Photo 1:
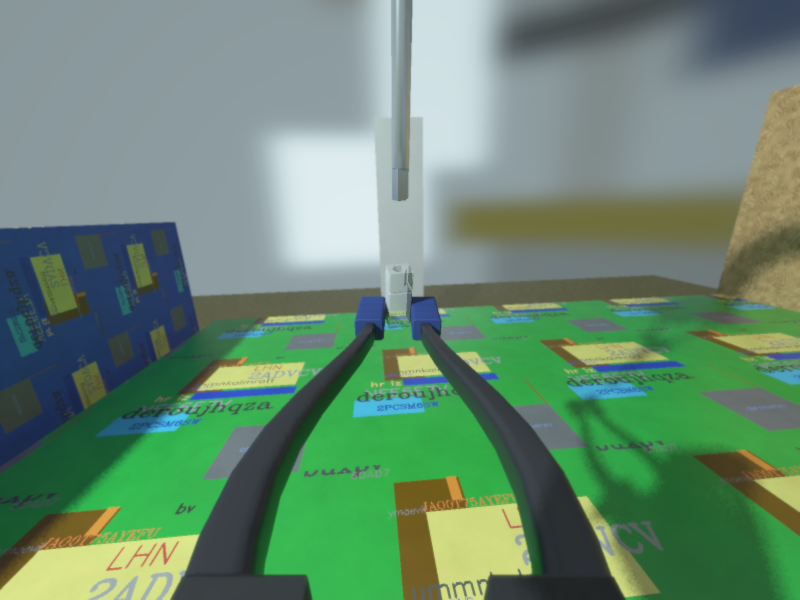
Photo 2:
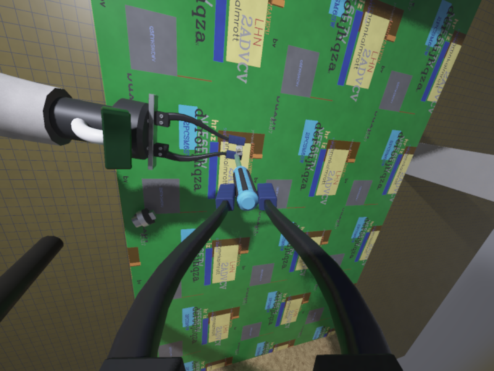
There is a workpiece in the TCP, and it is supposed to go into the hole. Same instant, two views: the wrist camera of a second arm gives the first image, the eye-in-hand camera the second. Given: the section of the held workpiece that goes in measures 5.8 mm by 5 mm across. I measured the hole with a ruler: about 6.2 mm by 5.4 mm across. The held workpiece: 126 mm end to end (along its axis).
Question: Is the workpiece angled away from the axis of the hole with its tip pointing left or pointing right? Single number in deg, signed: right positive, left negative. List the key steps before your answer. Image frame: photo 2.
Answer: Tip at [236, 155]
50 mm back along its center line: [239, 167]
If it were straight, that would be at [234, 168]
The difference has a component of 5.0 px right
At about 1.0 px/mm, that's 5.0 / 1.0 = 5.0 mm
Its rear end leans asin(5.0 / 50) = 6° that way, so its tip points left
=> -6

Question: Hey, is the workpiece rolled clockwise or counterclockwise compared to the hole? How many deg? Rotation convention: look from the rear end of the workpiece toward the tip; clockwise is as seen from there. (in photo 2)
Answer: Unclear from this view: somewhere between 11° clockwise and 23° counterclockwise. A closer look or another angle would help.

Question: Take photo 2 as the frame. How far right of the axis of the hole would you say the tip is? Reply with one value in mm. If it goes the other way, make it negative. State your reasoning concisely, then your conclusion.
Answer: Tip at [236, 155], hole at [239, 151]
Gap along the axis ≈ 27.3 mm
Pushed straight in, it lands at [237, 150]
Its miss has a component of 1.9 px left
Scale that way ≈ 0.73 px/mm
Offset = 1.9 / 0.73 = 2.6 mm
=> -2.6

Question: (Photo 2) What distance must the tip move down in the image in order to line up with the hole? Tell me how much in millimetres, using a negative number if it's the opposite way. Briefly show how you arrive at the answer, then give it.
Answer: Tip at [236, 155], hole at [239, 151]
Gap along the axis ≈ 27.3 mm
Pushed straight in, it lands at [237, 150]
Its miss has a component of 0.9 px up in the image
Scale that way ≈ 0.73 px/mm
Offset = 0.9 / 0.73 = 1.2 mm
=> 1.2
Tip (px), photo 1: [400, 199]
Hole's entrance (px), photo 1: [399, 268]
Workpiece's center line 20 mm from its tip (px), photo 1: [400, 133]
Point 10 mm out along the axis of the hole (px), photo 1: [400, 244]
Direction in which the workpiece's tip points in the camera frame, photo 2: [-0.11, -0.40, 0.91]
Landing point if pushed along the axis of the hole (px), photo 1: [397, 271]
